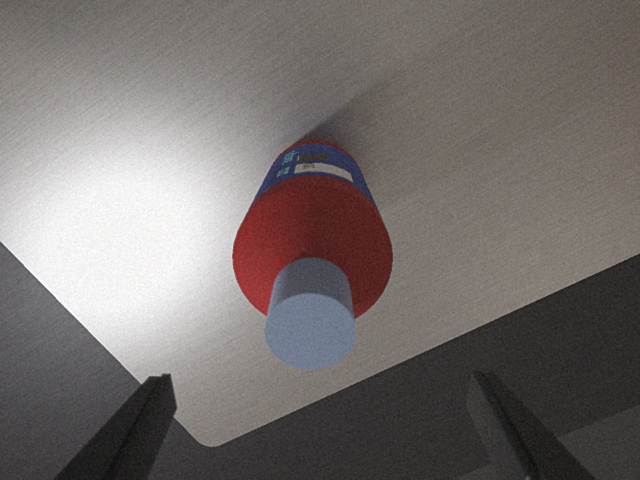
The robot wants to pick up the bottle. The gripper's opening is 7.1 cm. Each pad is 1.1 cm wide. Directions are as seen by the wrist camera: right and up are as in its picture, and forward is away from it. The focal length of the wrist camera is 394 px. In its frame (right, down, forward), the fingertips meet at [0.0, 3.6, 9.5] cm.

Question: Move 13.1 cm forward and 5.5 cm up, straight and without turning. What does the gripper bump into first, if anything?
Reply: The bottle

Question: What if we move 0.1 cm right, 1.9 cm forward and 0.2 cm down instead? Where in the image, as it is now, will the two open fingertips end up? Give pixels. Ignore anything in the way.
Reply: [202, 372] and [446, 370]

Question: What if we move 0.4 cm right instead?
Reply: [191, 390] and [484, 387]

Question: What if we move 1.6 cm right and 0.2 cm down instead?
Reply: [240, 397] and [534, 394]

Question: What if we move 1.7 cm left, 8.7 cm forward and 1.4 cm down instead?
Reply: [208, 348] and [361, 346]

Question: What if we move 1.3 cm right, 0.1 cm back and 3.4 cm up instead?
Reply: [226, 248] and [521, 245]

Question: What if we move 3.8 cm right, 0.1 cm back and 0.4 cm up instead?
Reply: [333, 373] and [629, 370]

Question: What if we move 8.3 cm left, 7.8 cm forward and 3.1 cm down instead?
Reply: [51, 392] and [213, 390]
